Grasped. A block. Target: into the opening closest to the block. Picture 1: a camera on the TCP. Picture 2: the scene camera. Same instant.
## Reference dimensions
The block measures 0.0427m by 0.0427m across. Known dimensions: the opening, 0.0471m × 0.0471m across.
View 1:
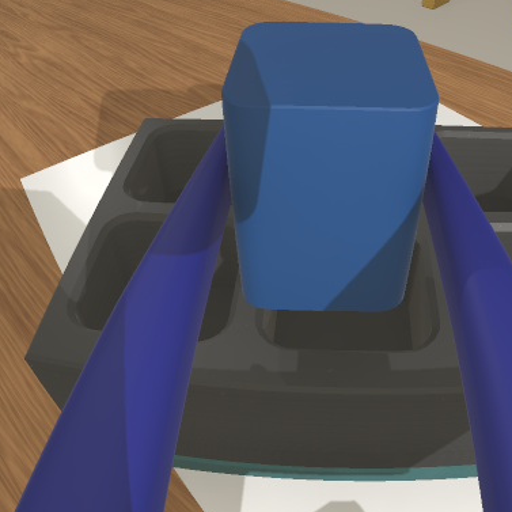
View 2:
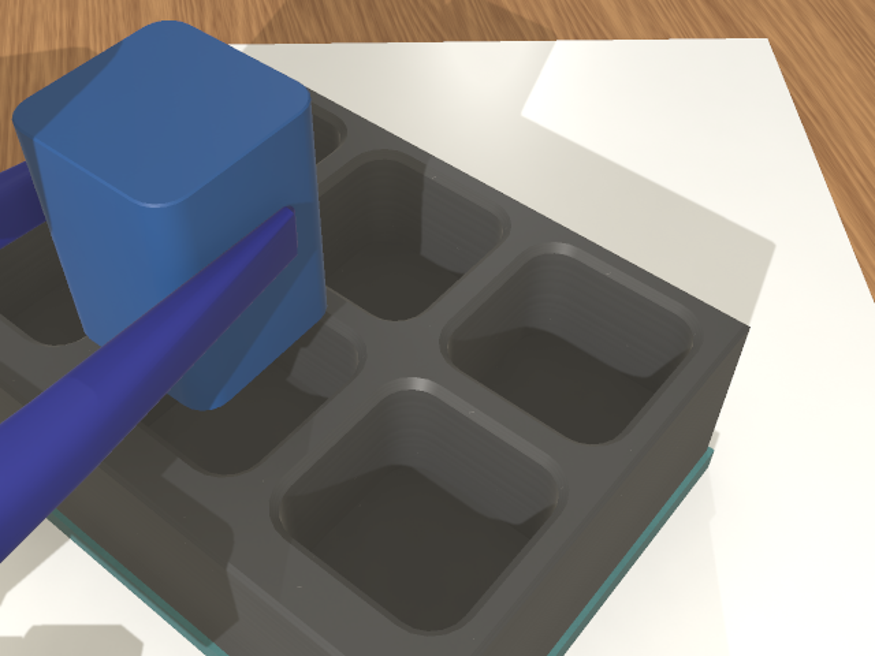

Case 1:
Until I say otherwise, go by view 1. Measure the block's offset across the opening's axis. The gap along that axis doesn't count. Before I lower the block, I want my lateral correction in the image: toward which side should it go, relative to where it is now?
The right.
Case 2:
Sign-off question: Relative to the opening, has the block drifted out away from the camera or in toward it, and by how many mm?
Out away from the camera, 1.4 mm
